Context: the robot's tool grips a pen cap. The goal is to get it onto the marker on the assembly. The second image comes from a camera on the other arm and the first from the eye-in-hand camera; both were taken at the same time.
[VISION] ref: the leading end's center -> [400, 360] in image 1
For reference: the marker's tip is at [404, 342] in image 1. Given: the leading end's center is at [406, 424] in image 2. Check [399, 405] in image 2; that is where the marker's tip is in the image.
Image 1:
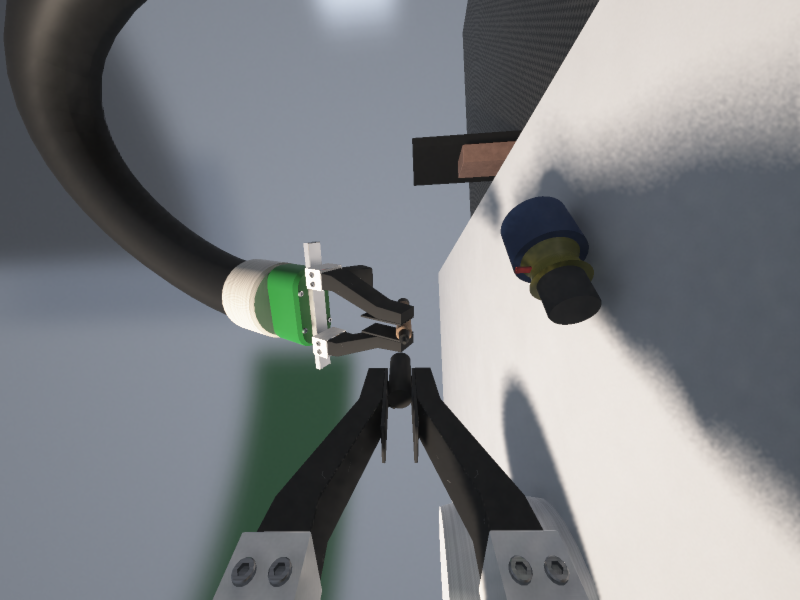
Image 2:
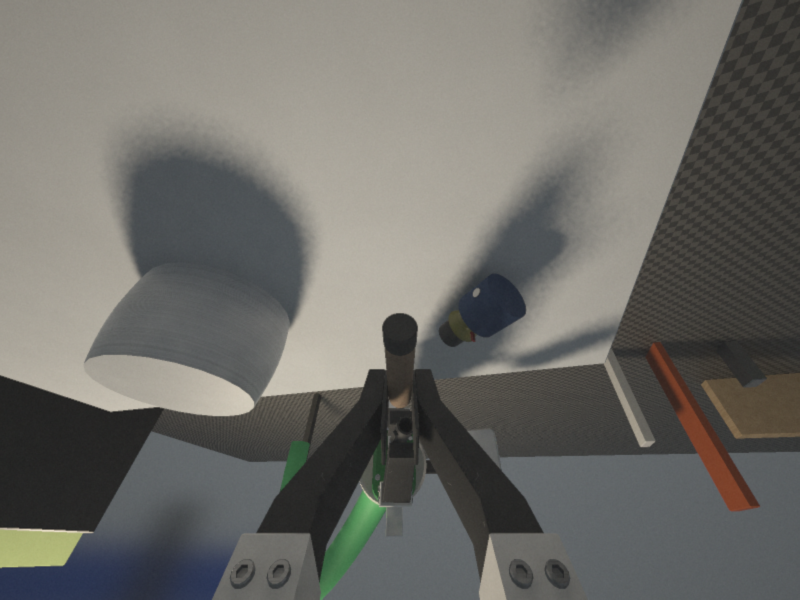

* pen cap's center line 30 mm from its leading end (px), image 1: [399, 399]
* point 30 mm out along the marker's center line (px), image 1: [405, 366]
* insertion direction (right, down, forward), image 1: [0.00, -0.31, 0.95]
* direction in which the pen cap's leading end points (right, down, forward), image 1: [0.02, -0.42, 0.91]
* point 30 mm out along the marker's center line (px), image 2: [399, 420]
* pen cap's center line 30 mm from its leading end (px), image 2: [400, 436]
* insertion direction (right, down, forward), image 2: [0.00, -0.60, -0.80]
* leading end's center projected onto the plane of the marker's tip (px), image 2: [407, 410]
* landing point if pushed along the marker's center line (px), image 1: [400, 337]
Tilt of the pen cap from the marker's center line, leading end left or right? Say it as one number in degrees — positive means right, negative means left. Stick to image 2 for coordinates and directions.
7
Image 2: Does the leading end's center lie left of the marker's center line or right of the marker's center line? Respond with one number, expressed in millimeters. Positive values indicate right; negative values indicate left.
4.0
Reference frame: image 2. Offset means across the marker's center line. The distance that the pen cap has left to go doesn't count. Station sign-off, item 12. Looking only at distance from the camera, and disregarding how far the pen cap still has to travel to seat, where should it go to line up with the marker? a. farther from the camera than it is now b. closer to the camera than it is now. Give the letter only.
a
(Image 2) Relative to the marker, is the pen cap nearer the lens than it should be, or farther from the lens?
Nearer
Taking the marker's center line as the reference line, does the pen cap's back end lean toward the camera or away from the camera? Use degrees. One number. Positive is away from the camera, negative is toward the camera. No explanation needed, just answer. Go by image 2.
-1
